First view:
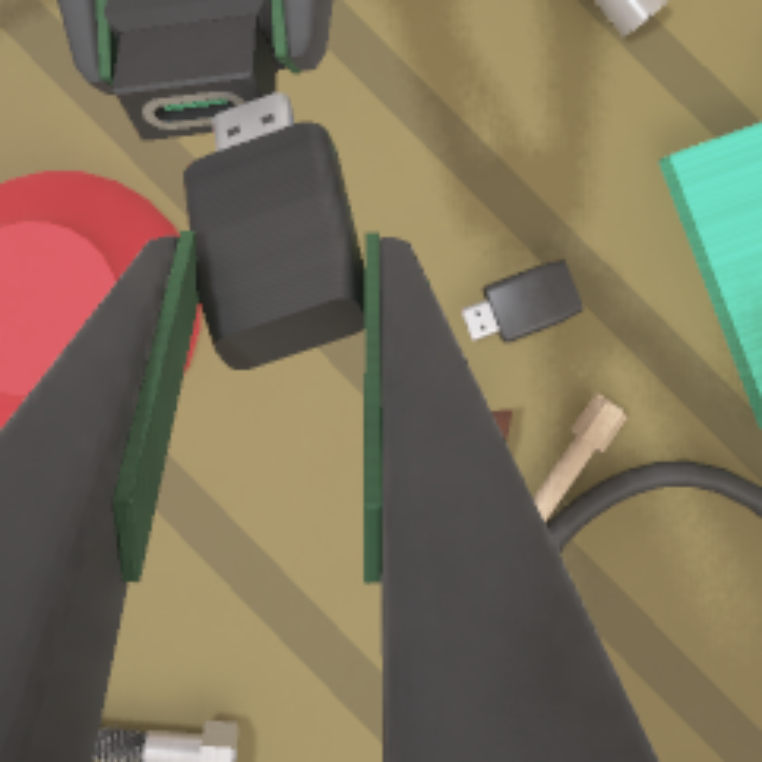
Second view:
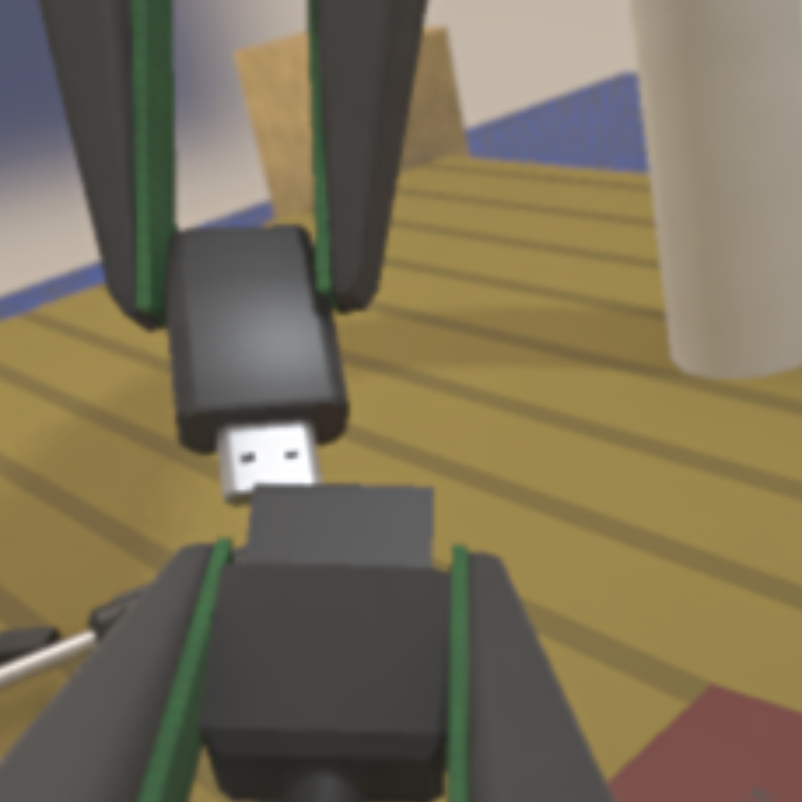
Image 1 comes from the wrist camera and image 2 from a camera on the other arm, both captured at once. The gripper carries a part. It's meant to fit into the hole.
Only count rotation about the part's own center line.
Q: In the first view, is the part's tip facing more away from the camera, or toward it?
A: Away
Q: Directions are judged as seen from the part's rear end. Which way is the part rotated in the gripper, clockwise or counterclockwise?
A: Counterclockwise
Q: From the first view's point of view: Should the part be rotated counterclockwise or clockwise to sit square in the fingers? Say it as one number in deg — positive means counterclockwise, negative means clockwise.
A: -17.4
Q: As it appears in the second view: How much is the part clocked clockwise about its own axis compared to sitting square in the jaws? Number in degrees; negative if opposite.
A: 17.4
